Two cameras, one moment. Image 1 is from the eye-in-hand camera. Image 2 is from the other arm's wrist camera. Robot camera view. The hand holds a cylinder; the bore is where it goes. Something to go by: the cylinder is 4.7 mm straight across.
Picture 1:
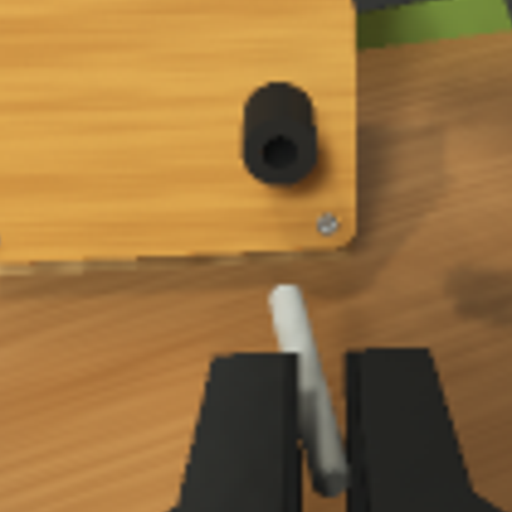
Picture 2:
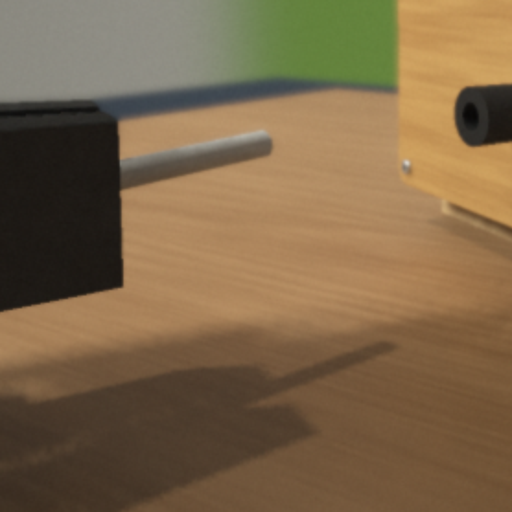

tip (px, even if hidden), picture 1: [284, 296]
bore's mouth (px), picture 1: [280, 152]
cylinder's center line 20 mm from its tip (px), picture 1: [309, 393]
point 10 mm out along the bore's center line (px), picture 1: [281, 180]
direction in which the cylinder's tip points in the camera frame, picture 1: [-0.22, -0.37, 0.91]
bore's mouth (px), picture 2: [470, 116]
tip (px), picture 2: [267, 142]
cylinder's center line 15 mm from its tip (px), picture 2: [180, 162]
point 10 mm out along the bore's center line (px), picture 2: [429, 120]
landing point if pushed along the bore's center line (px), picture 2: [470, 121]
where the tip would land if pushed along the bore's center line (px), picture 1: [280, 157]
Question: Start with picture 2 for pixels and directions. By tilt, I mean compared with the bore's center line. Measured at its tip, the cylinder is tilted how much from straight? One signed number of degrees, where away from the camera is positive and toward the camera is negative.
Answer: +7°
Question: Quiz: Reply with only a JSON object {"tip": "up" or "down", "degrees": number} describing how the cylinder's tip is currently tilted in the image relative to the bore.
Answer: {"tip": "up", "degrees": 6}
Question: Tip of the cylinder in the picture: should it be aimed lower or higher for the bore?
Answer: lower
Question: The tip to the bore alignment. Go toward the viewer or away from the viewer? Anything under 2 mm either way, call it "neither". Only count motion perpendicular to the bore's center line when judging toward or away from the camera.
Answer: neither
